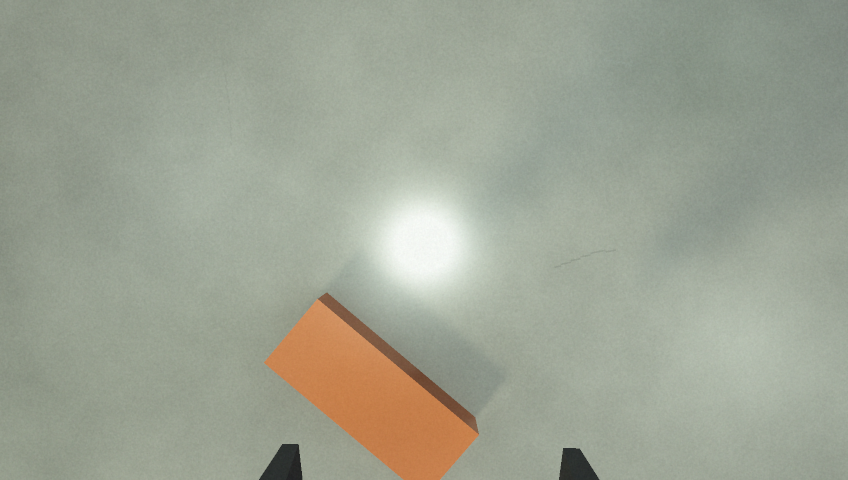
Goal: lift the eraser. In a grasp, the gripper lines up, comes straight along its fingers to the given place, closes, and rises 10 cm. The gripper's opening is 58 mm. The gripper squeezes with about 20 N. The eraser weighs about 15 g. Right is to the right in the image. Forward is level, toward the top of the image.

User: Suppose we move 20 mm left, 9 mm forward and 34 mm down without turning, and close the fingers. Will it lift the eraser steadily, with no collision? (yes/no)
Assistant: yes
